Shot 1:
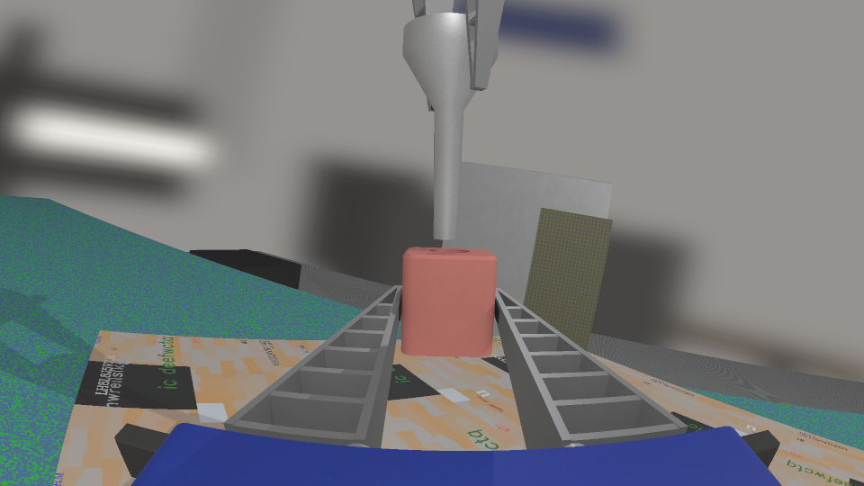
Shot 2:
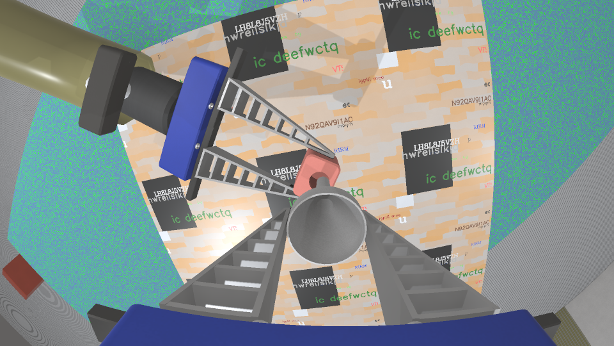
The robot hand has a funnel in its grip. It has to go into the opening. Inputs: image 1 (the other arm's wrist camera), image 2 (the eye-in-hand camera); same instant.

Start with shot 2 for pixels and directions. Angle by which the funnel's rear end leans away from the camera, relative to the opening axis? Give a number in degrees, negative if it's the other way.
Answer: 0.0
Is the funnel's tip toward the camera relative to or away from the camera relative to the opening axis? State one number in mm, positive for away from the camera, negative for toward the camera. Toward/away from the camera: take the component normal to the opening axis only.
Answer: 0
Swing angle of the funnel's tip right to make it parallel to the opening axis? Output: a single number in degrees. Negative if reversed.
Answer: 0.1
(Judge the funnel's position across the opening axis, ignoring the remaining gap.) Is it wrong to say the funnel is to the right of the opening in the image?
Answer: No
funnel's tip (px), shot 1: [445, 238]
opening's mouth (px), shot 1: [449, 250]
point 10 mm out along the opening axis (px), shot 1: [450, 223]
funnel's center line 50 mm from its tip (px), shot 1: [449, 103]
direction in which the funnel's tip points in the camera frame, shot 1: [-0.03, 1.00, 0.09]
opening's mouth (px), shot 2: [319, 181]
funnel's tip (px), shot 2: [323, 182]
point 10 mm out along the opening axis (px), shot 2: [319, 185]
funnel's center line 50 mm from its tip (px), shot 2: [325, 208]
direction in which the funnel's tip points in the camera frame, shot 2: [0.03, -0.24, 0.97]
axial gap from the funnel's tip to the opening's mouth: 4 mm
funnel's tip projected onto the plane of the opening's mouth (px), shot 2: [322, 181]
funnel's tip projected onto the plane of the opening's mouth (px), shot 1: [445, 250]
